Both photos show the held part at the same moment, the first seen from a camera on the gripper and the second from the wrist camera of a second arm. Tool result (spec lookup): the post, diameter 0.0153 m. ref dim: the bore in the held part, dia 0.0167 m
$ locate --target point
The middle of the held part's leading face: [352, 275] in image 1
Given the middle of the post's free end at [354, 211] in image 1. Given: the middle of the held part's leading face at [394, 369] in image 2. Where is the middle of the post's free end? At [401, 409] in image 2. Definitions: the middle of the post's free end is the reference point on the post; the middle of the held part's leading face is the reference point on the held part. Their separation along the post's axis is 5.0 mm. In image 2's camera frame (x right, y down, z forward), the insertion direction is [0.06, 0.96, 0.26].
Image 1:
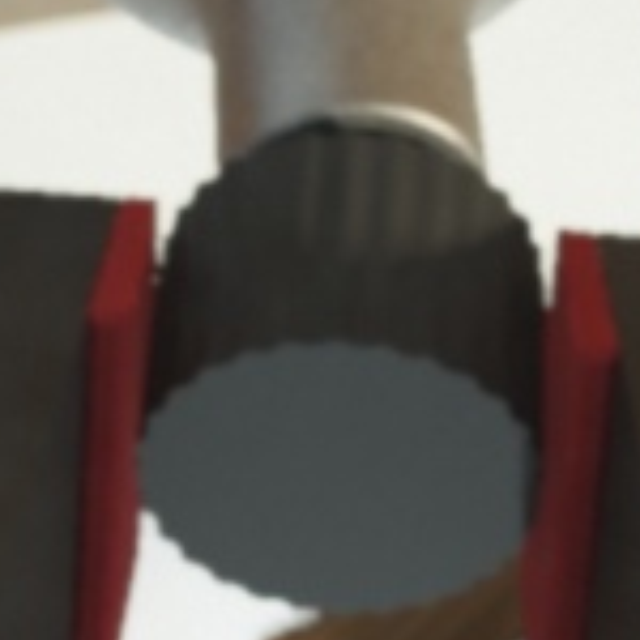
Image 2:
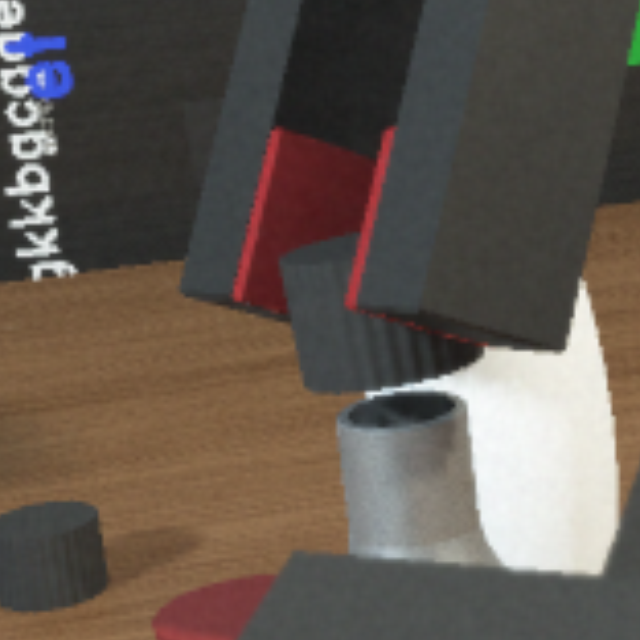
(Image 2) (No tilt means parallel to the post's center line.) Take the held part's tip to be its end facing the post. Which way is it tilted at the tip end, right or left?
right
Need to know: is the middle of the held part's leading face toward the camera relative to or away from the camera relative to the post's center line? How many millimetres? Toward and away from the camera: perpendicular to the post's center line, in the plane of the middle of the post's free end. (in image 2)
Away, 0.3 mm
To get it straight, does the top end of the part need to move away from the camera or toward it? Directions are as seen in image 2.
Toward
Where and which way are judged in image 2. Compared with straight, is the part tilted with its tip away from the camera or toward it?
It's tilted with its tip toward the camera.
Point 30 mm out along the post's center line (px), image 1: [391, 635]
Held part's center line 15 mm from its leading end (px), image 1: [338, 481]
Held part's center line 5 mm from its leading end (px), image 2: [386, 328]
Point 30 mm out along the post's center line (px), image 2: [372, 162]
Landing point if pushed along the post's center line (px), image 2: [399, 408]
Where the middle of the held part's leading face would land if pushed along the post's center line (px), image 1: [347, 212]
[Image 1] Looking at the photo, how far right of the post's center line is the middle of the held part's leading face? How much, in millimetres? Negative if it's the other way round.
-0.4
